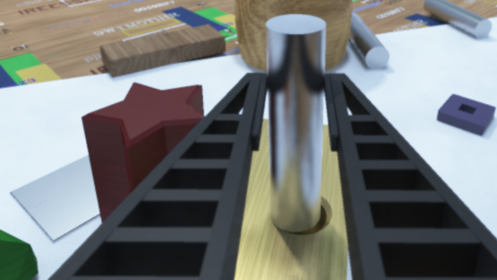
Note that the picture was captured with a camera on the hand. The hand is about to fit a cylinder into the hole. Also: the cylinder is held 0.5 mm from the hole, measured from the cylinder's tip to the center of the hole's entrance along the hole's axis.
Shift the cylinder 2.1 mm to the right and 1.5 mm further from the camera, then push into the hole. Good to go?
Yes. It's already straight, so go ahead.
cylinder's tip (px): (295, 213)
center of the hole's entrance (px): (301, 211)
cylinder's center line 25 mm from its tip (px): (295, 152)
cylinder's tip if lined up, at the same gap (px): (301, 210)
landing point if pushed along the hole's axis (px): (295, 214)
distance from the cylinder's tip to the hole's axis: 2.6 mm
